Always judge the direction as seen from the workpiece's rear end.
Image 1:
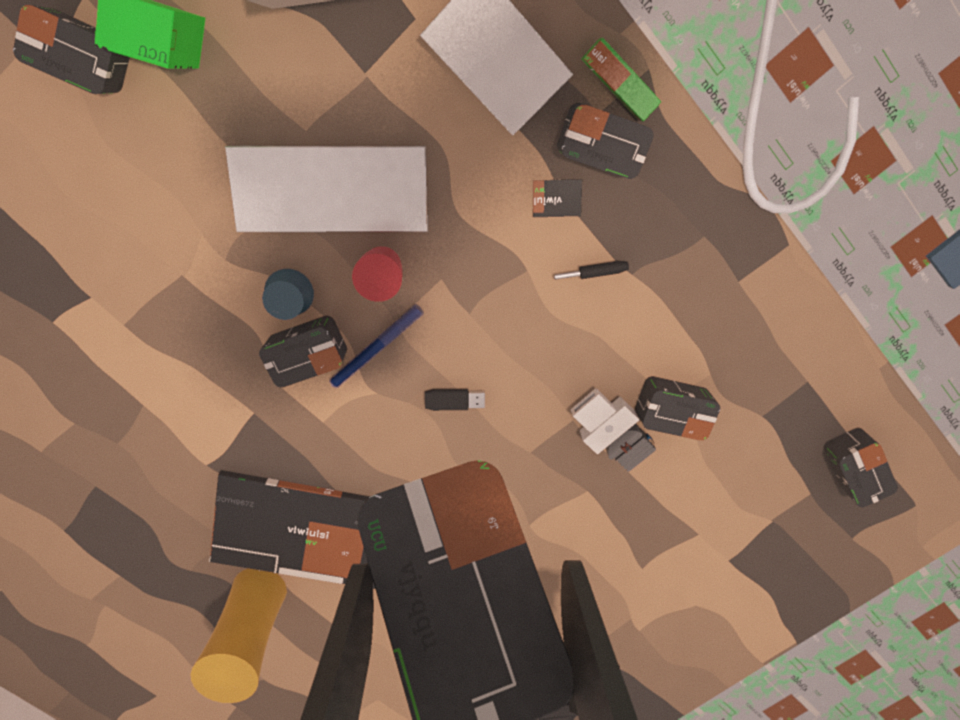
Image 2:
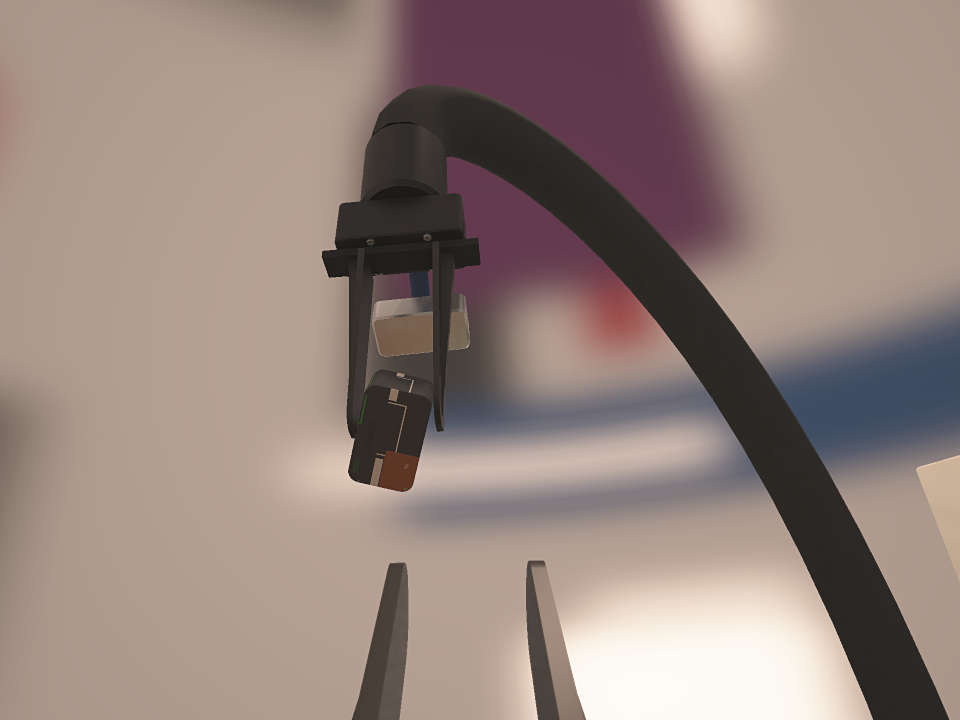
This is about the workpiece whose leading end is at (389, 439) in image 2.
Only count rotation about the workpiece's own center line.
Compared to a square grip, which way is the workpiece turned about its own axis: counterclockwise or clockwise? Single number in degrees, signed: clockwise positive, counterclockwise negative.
-19
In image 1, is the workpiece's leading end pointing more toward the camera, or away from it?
away
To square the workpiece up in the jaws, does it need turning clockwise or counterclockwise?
clockwise
